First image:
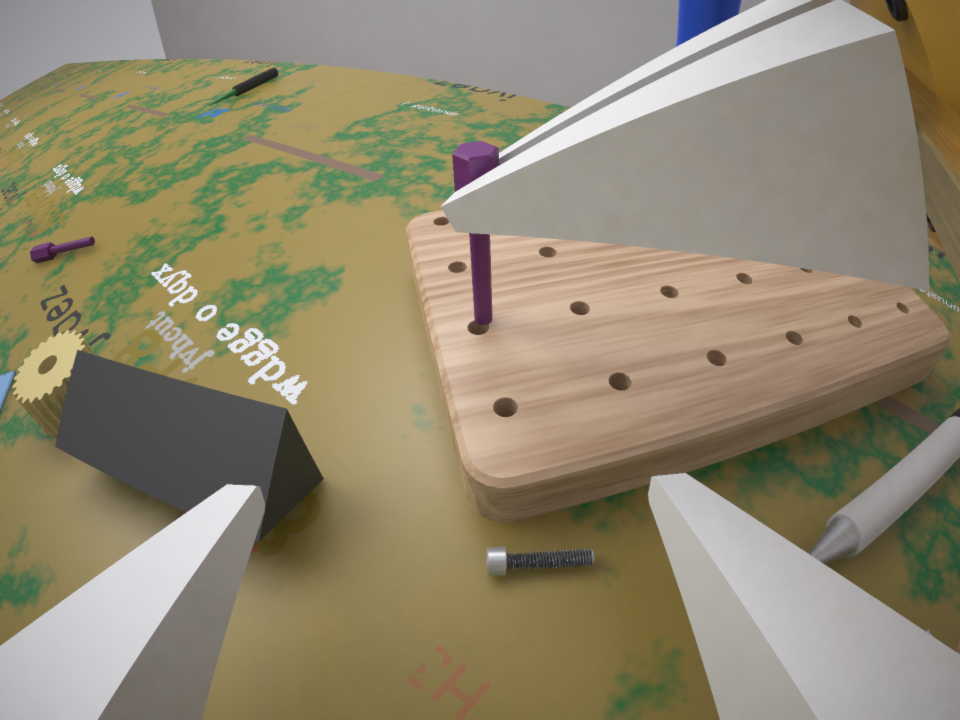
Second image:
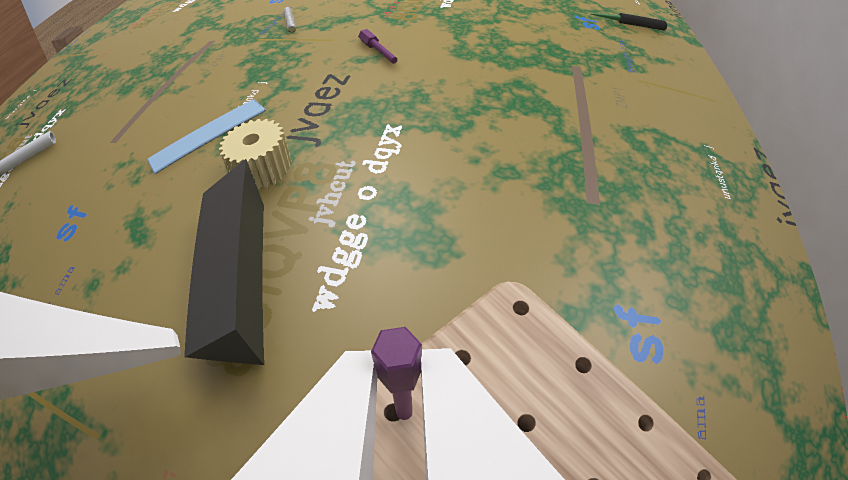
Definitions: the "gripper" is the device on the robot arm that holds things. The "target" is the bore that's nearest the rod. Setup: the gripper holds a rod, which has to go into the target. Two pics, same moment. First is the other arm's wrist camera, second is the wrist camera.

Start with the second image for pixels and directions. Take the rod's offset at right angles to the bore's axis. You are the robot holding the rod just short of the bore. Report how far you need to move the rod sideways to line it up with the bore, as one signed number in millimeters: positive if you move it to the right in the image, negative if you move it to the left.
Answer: -3.1 mm
